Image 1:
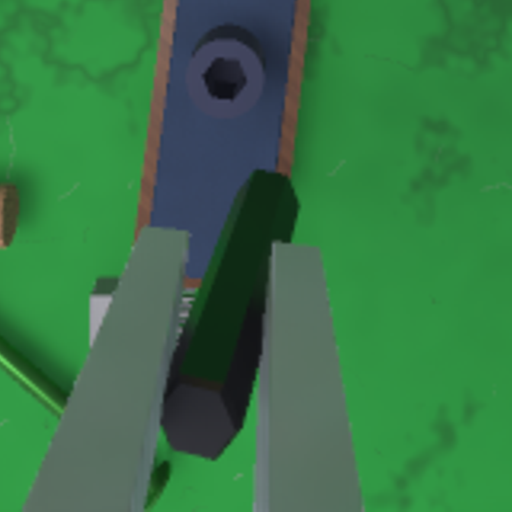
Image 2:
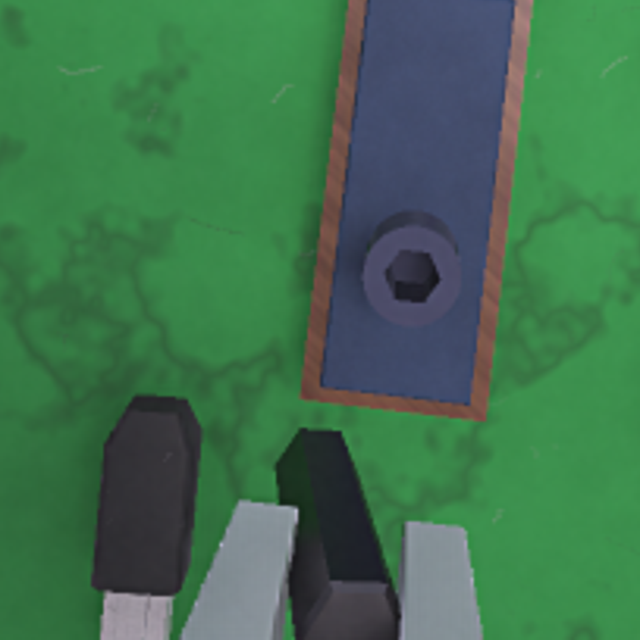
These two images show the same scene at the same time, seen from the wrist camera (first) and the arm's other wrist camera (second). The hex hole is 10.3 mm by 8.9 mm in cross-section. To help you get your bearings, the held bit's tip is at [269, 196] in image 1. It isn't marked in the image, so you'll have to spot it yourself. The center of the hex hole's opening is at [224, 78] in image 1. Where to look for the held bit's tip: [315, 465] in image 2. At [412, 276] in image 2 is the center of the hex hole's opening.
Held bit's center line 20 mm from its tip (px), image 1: [240, 285]
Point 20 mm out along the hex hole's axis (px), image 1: [218, 111]
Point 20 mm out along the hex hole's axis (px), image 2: [411, 313]
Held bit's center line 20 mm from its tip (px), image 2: [330, 536]
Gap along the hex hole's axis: 64.3 mm
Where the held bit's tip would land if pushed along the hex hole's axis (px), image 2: [349, 296]
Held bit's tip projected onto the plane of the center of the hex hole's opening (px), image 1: [274, 63]

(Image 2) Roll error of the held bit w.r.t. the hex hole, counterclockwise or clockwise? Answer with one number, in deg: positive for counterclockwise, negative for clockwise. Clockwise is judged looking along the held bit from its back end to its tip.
0

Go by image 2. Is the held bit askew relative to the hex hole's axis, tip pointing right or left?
Left

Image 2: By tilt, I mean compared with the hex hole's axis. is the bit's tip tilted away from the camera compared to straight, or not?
yes

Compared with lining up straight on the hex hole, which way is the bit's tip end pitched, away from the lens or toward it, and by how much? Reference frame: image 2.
Away from the lens, 7°

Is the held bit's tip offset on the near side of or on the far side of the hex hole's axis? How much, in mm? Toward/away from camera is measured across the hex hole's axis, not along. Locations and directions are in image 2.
4.6 mm to the far side

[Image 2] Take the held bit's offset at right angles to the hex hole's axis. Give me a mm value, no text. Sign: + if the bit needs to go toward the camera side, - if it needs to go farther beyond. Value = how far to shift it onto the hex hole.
4.6
